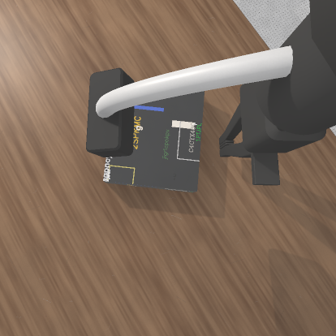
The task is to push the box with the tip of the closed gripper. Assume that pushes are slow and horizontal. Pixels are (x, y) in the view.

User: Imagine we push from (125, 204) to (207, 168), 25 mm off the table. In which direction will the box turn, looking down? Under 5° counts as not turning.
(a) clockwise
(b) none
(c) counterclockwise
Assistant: c
